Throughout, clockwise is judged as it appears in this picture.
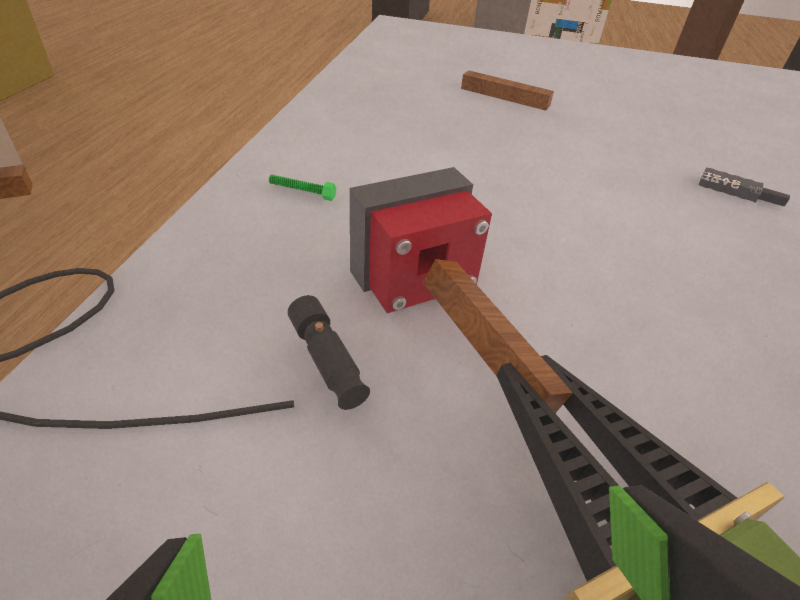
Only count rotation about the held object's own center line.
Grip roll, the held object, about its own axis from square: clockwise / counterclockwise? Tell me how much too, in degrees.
12 degrees clockwise
